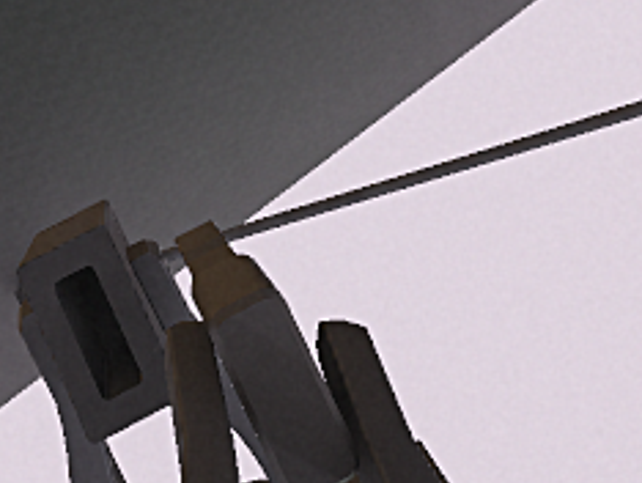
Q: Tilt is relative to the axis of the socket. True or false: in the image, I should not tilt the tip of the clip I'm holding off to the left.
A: True
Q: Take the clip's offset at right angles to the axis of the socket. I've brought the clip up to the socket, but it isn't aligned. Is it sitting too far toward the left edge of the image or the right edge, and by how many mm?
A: The right edge, 21 mm
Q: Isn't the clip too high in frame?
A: Yes
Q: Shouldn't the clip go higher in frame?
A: No
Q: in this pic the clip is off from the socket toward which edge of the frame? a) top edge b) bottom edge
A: a
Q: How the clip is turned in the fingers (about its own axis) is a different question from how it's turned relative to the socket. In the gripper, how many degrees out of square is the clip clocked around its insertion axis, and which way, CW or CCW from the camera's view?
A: 25.2° CCW
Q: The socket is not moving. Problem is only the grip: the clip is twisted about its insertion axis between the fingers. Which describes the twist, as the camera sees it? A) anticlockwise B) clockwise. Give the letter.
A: A
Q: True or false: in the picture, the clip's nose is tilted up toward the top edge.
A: True
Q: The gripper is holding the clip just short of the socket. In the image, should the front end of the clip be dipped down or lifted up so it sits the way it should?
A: down
